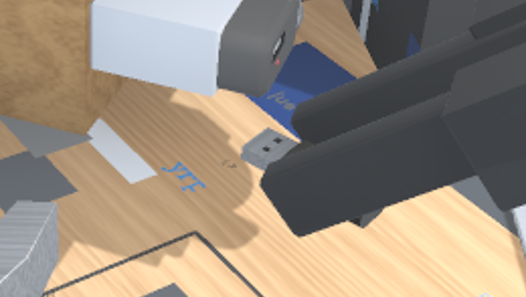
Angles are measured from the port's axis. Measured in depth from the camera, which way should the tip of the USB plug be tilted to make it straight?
Toward the camera

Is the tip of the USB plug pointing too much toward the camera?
No

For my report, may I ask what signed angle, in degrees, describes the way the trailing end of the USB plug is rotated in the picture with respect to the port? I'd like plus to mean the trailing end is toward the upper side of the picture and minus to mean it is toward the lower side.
-12°

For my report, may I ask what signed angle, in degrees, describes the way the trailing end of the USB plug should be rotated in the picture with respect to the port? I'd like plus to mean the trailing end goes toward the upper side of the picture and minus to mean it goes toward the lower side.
+12°

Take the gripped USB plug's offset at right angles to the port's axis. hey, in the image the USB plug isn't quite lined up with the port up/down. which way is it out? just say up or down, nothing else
down

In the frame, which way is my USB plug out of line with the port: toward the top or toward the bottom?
bottom

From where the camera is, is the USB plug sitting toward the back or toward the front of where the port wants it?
front

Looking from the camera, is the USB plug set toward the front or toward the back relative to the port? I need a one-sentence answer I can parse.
It is set toward the front.

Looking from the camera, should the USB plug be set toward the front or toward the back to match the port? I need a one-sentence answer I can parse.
It should be set toward the back.
